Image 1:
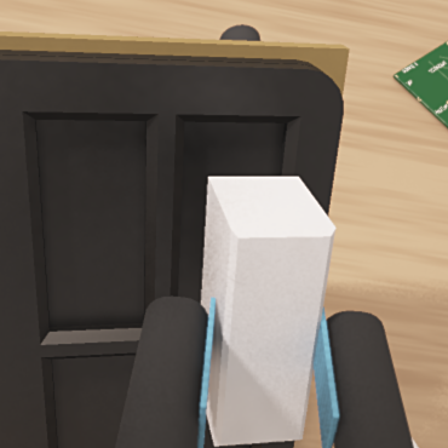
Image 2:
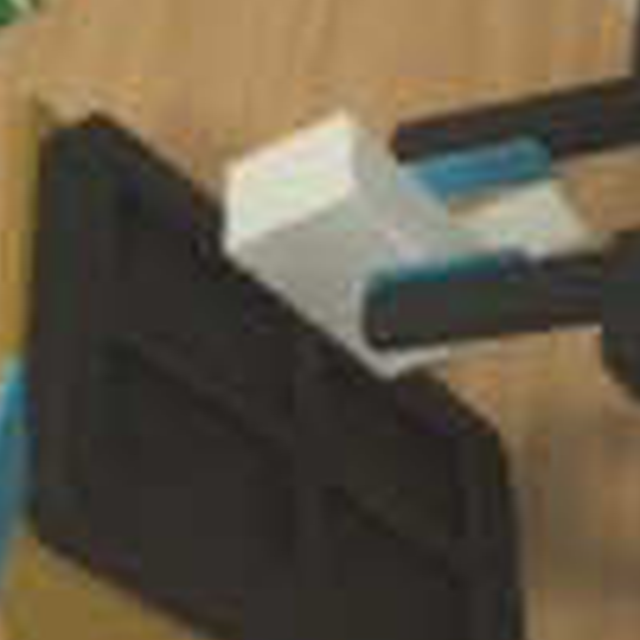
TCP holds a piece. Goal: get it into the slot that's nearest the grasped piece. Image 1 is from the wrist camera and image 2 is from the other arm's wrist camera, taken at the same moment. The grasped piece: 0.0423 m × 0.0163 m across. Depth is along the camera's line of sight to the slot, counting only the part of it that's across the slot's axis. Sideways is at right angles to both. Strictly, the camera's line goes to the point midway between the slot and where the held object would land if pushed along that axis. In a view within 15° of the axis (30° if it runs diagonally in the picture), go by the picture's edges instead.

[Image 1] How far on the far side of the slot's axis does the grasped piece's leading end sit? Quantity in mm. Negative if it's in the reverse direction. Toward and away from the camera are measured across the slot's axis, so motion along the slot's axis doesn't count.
2

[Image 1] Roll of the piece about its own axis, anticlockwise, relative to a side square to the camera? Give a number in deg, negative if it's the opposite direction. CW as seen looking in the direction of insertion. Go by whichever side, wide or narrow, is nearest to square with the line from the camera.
-24

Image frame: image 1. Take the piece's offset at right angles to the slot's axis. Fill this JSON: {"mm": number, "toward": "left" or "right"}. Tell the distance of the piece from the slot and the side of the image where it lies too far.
{"mm": 1, "toward": "left"}
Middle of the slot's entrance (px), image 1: (230, 235)
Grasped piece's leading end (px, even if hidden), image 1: (243, 279)
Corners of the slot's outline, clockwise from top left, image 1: (186, 124), (290, 126), (267, 327), (178, 331)
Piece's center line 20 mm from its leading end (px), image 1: (266, 337)
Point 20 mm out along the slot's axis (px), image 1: (250, 281)
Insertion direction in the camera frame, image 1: [-0.19, -0.50, 0.85]
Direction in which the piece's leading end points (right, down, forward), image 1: [-0.18, -0.50, 0.84]
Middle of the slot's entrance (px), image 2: (218, 304)
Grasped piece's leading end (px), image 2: (304, 277)
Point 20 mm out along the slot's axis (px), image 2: (319, 259)
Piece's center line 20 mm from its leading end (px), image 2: (409, 232)
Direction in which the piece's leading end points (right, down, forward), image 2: [-0.84, 0.33, 0.43]
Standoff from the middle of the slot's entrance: 15 mm
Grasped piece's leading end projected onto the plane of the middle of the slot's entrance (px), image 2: (226, 311)
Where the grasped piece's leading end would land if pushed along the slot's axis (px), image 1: (228, 244)

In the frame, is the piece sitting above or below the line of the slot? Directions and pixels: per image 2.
Below

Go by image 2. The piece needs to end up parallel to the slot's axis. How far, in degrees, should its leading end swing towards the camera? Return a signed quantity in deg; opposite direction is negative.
0
